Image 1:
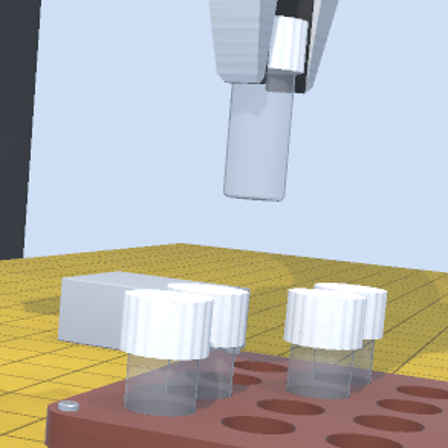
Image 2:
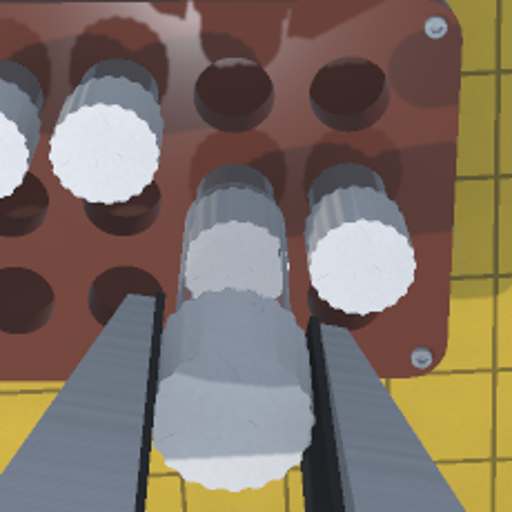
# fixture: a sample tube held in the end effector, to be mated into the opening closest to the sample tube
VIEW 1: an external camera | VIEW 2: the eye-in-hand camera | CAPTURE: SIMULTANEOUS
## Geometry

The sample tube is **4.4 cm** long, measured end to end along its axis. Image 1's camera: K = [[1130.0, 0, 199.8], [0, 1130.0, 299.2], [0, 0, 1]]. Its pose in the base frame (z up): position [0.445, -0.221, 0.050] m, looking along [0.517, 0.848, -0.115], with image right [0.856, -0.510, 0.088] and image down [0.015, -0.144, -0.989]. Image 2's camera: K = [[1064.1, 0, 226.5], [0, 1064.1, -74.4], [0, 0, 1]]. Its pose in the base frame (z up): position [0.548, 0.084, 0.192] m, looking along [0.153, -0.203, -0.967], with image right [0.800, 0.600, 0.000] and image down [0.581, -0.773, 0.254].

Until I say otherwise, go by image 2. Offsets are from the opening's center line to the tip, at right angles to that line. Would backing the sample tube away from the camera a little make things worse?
Yes
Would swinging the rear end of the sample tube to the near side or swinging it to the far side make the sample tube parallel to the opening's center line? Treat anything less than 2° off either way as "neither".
neither
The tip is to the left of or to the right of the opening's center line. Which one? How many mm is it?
left, 0.2 mm
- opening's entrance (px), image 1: (231,378)
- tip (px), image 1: (253,198)
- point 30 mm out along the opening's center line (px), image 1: (242,261)
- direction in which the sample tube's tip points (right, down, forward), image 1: [-0.08, 0.99, 0.13]
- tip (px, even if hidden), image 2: (234,224)
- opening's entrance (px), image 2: (234,95)
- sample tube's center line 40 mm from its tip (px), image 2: (231,399)
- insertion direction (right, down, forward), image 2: [0.00, -0.25, 0.97]
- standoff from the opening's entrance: 45.9 mm
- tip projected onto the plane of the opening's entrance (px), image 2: (233,102)
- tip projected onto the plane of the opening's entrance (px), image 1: (236,379)
